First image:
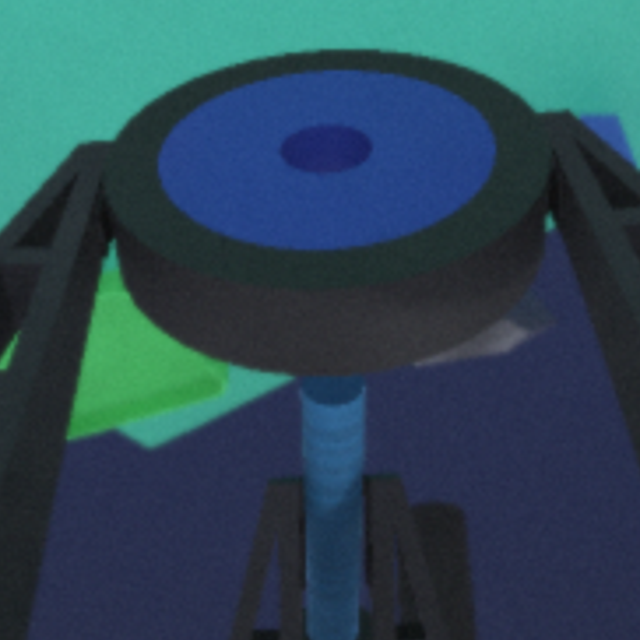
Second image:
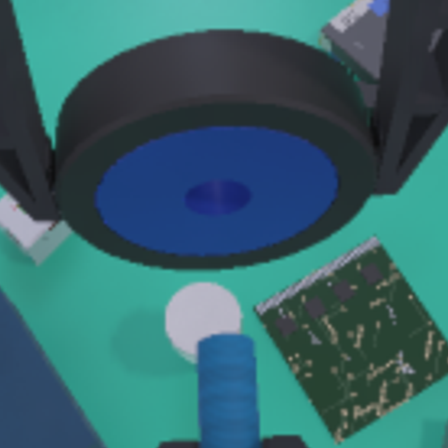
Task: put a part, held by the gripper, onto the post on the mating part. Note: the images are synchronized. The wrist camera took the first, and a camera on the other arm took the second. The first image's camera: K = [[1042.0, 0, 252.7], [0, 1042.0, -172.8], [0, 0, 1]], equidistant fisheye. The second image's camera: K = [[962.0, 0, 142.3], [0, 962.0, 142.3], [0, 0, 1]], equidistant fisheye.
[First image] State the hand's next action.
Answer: It's lined up and straight, so guide it straight on.
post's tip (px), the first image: (333,384)
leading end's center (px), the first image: (331,235)
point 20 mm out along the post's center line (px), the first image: (332,268)
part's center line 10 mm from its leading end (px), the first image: (327,165)
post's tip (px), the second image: (225,344)
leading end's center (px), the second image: (217,198)
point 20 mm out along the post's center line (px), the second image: (219,223)
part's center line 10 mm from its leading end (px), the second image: (212,145)
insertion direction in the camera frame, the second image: [0.00, 0.82, -0.58]
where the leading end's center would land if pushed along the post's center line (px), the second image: (225,345)
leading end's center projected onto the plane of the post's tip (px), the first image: (332,381)
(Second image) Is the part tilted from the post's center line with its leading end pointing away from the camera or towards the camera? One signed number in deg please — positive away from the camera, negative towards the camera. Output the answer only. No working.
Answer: 0
